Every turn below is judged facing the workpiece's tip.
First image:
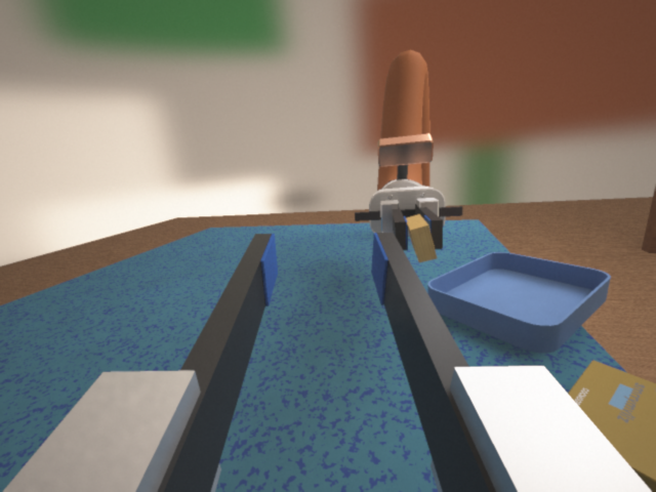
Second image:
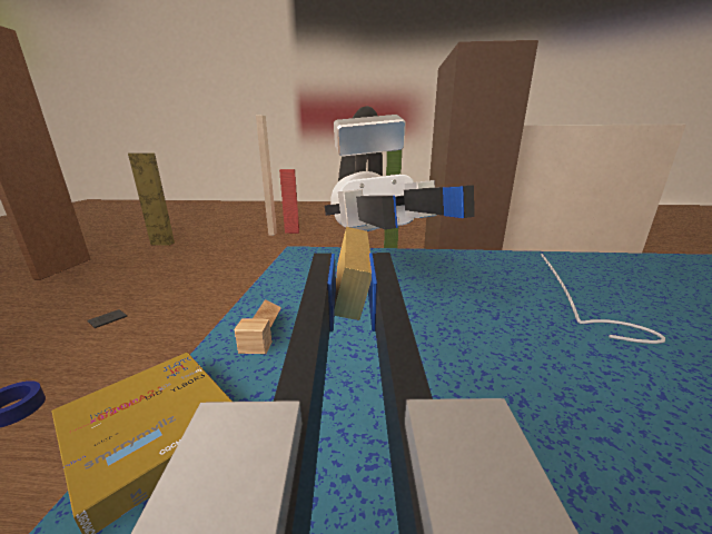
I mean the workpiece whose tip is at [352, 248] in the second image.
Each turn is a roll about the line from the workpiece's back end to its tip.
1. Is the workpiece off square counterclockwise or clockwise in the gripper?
Counterclockwise
